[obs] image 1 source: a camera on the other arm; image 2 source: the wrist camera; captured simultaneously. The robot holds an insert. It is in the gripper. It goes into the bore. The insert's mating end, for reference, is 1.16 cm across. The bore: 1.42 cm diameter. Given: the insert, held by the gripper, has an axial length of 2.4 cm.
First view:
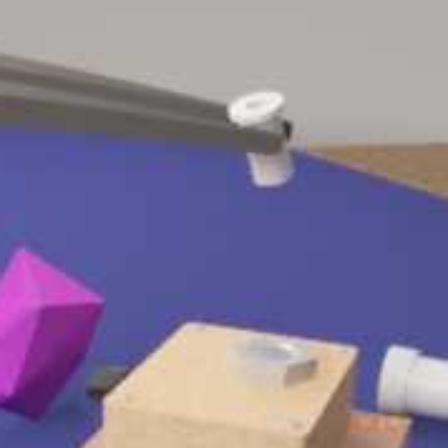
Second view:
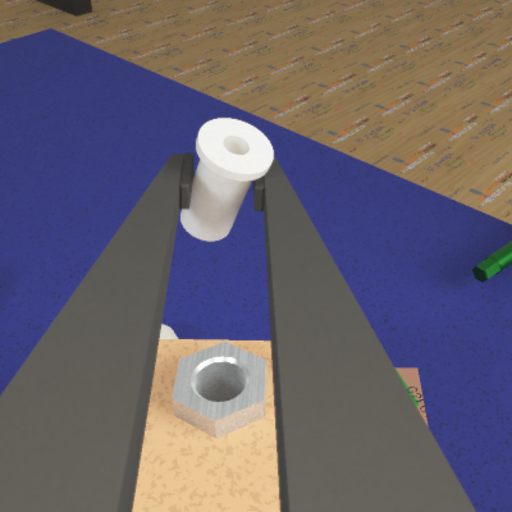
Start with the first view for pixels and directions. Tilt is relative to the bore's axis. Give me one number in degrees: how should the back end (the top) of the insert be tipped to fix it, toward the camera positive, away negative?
-17°

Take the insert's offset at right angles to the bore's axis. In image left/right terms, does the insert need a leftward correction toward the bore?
No

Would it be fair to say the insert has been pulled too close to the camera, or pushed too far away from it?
pushed

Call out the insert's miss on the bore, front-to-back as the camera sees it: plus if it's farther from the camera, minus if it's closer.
+0.6 mm

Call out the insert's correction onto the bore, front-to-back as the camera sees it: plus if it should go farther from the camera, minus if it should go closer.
-0.6 mm

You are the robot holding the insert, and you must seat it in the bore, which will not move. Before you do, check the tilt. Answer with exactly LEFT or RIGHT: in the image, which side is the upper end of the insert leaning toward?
LEFT

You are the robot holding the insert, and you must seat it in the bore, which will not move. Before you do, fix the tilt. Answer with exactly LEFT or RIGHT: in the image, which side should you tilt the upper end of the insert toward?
RIGHT

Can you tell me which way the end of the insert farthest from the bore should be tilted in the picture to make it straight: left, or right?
Right
